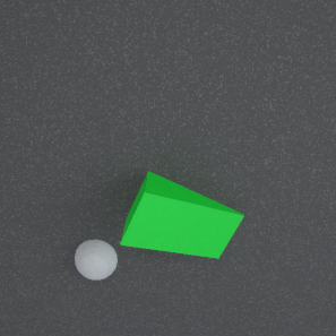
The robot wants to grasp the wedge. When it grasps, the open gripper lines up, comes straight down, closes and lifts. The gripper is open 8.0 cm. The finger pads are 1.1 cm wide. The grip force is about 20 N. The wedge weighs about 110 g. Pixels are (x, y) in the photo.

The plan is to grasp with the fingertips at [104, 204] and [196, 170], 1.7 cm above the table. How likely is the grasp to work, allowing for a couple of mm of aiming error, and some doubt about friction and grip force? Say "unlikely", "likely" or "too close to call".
unlikely
